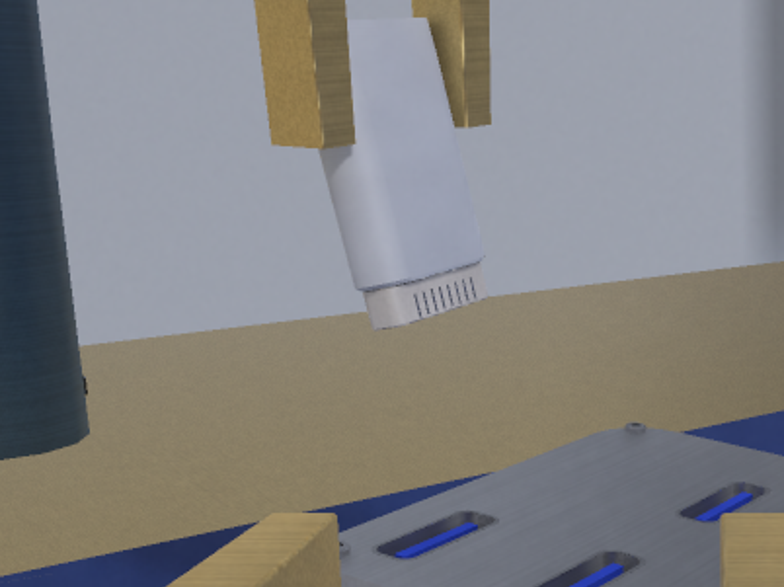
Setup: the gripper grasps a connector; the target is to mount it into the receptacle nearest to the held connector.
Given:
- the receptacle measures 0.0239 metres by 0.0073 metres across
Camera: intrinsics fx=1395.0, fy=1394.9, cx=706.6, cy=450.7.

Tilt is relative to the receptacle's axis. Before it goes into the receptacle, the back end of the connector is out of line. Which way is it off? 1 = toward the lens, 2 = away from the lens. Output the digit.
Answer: 2
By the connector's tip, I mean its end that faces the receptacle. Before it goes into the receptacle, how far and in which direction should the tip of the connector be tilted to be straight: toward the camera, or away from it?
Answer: 7° away from the camera
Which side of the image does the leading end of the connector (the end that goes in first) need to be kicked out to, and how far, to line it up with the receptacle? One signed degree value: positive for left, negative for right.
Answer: 15°
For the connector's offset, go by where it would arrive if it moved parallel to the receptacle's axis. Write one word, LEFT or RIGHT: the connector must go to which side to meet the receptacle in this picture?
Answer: RIGHT
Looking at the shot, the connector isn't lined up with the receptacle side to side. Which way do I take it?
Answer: Right
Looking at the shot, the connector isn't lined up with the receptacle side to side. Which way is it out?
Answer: Left
